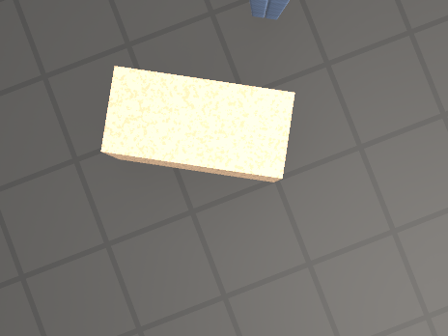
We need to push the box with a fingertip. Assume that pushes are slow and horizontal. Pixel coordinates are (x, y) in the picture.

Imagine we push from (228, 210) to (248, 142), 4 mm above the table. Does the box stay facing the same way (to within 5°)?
No.
